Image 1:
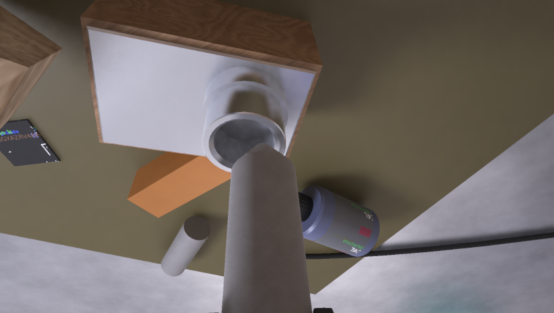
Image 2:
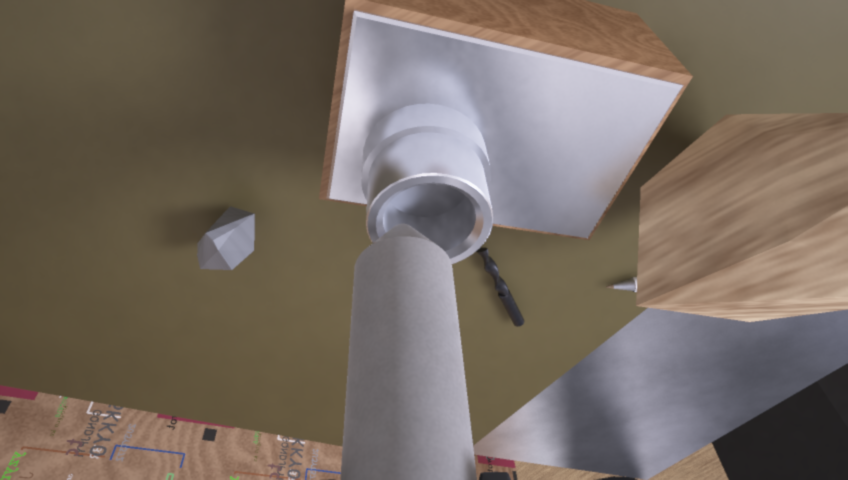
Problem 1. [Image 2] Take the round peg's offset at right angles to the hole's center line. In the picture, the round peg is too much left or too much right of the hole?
Too much left
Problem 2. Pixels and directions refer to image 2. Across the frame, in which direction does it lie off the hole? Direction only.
left
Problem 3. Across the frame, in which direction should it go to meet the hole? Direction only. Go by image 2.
right
